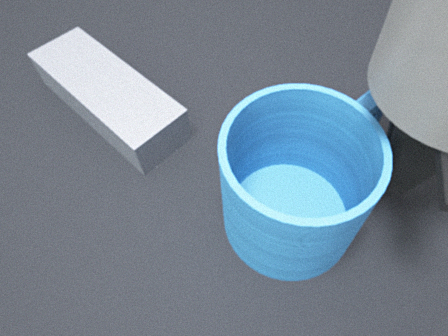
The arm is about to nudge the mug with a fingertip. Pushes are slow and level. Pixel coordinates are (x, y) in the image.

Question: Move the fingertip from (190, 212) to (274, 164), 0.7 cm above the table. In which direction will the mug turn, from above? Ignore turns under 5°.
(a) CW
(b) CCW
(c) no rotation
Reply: a

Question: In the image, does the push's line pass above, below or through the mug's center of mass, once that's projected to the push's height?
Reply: Above it

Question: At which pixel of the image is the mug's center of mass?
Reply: (300, 185)

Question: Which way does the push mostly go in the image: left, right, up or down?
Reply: right
